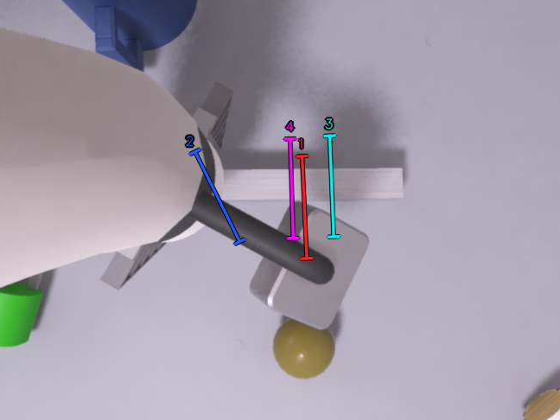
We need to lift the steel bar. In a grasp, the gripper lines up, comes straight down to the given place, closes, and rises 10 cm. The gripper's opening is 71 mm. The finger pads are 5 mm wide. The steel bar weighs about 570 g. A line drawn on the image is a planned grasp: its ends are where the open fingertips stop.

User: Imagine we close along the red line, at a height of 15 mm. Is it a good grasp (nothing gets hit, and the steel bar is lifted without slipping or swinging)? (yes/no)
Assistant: yes
